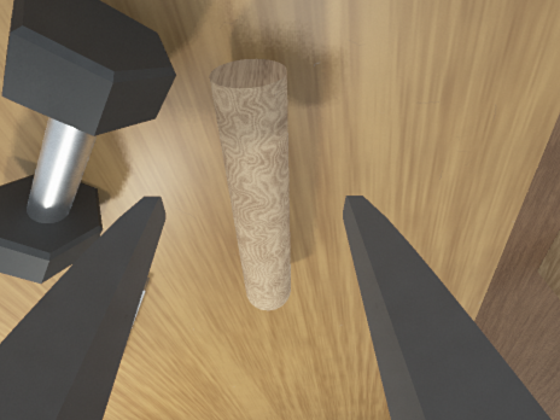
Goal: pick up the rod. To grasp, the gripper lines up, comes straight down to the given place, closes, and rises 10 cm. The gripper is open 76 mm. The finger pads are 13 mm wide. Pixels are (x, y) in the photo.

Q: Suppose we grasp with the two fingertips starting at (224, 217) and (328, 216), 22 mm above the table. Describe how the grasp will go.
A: It's held firmly, and lifts cleanly.
